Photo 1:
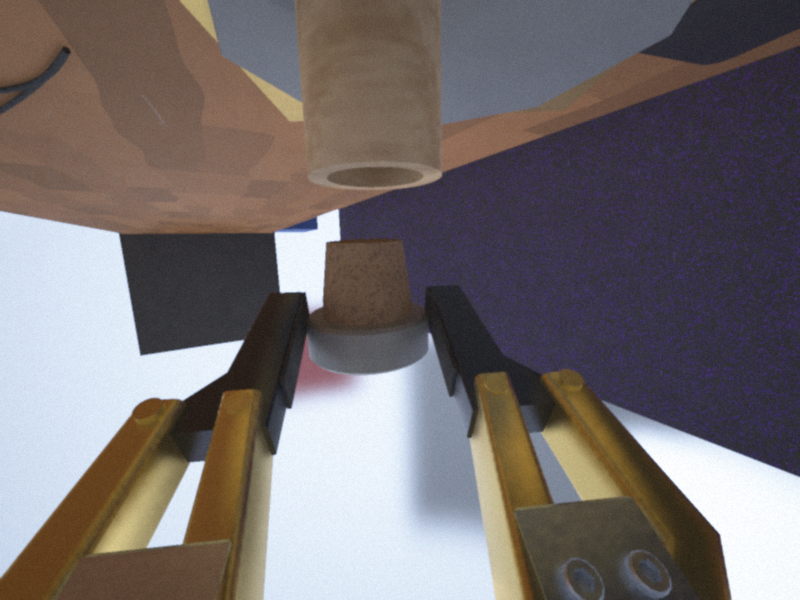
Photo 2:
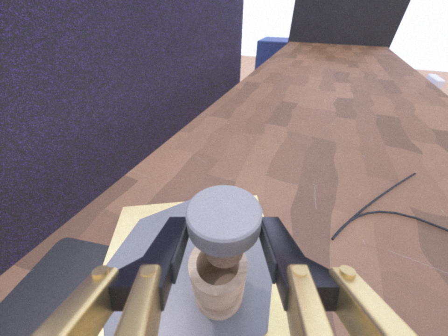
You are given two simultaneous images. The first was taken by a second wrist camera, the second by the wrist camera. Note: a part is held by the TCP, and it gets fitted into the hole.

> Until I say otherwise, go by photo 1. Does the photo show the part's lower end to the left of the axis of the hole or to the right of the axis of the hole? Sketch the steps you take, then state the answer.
Leading end at [364, 240], hole at [375, 178]
Gap along the axis ≈ 17.0 mm
Pushed straight in, it lands at [361, 177]
Its miss has a component of 14.2 px to the left
Scale that way ≈ 3.63 px/mm
Offset = 14.2 / 3.63 = 3.9 mm
Final answer: left

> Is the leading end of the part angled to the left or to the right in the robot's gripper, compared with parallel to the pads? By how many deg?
0°

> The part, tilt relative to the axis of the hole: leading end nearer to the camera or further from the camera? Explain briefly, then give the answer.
If it were straight, the part would be seen about 89° from end-on
It's seen about 93° from end-on
Its rear end leans 93 - 89 = 4° further from the camera, so its leading end points nearer to the camera
Final answer: nearer
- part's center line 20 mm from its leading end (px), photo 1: [367, 308]
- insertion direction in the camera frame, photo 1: [-0.03, -0.98, -0.17]
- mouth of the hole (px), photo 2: [217, 262]
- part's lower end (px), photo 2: [224, 249]
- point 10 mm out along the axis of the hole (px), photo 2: [217, 254]
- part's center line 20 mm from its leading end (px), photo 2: [224, 226]
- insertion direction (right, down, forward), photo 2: [0.00, 0.78, 0.63]
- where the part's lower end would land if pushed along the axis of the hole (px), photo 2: [224, 264]

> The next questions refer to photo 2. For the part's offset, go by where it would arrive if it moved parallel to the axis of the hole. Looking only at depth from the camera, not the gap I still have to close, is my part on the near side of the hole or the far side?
It's on the near side.

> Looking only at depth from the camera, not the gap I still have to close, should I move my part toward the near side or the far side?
Toward the far side.

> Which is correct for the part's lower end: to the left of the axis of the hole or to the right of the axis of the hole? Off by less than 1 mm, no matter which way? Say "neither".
right

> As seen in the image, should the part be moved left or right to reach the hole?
Left
